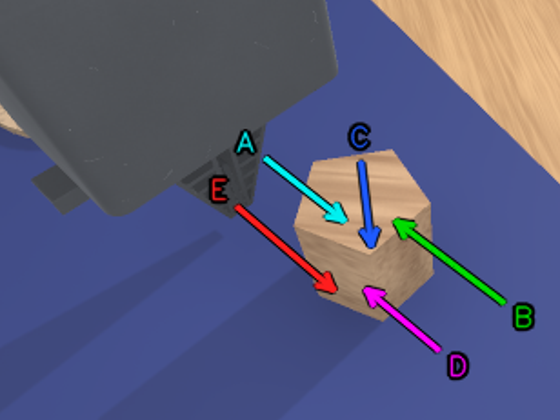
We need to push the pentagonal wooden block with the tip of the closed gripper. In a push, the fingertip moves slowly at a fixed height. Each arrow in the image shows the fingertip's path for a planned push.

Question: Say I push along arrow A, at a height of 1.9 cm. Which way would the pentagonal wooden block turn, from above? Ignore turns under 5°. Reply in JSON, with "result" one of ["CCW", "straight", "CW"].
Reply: {"result": "straight"}

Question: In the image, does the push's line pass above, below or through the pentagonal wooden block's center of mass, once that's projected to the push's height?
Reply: Through it

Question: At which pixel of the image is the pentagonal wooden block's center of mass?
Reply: [367, 236]

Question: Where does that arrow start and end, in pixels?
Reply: From [266, 159] to [343, 219]
